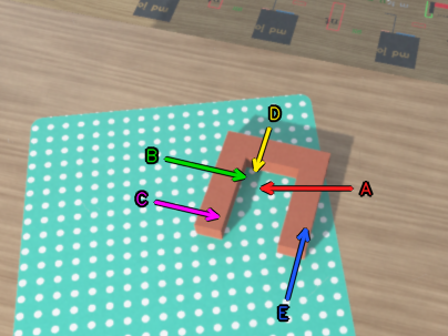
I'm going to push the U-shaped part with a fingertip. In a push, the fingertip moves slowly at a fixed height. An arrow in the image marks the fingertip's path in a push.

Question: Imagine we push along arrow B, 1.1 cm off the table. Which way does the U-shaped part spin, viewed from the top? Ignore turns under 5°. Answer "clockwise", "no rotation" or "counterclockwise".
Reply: no rotation

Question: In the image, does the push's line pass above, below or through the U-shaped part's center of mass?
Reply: Through it

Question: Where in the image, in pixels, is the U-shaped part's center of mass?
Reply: (266, 185)

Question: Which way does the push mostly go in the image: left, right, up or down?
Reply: right

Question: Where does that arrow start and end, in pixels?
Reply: From (166, 159) to (243, 176)
